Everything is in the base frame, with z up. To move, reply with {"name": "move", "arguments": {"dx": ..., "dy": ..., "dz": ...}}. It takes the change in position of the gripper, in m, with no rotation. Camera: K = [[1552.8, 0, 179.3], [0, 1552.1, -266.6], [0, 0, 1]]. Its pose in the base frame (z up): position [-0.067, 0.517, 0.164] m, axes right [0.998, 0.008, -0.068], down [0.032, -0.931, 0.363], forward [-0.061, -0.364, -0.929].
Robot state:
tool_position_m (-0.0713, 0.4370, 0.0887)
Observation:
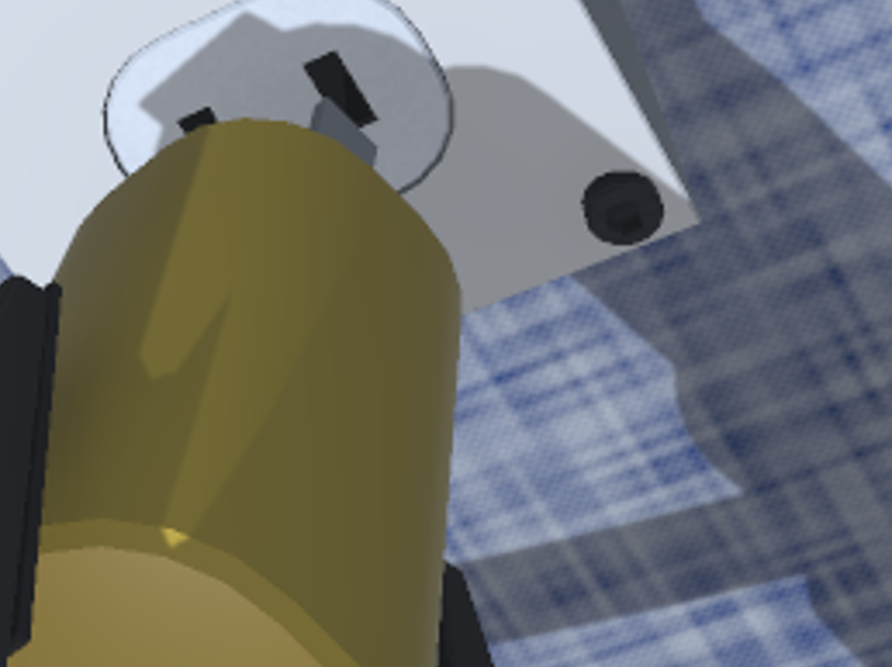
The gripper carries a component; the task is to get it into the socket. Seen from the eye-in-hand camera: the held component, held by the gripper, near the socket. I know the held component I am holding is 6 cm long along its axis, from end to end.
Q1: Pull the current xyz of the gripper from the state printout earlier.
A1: (-0.0713, 0.4370, 0.0887)

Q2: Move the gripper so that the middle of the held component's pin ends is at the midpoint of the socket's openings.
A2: {"name": "move", "arguments": {"dx": -0.0017, "dy": 0.0027, "dz": -0.0027}}
